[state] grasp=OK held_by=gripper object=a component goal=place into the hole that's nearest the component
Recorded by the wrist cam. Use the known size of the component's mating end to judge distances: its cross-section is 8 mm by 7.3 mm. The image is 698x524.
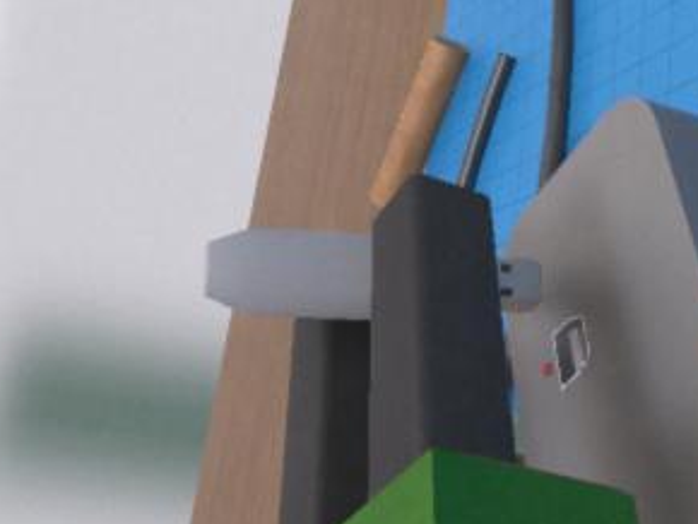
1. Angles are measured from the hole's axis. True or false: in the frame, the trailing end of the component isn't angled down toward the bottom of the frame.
False

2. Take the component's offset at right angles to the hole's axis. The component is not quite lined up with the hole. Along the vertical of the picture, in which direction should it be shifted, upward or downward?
Downward

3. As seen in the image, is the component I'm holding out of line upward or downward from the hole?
upward

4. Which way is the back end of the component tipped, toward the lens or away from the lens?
Away from the lens

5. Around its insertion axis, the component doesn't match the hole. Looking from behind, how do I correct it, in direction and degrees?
Counter-clockwise by 26°

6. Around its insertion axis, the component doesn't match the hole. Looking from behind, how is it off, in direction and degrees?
Clockwise by 26°

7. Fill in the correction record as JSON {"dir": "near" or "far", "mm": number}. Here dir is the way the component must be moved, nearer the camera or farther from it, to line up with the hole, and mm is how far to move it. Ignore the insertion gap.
{"dir": "near", "mm": 6}

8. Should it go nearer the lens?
Yes
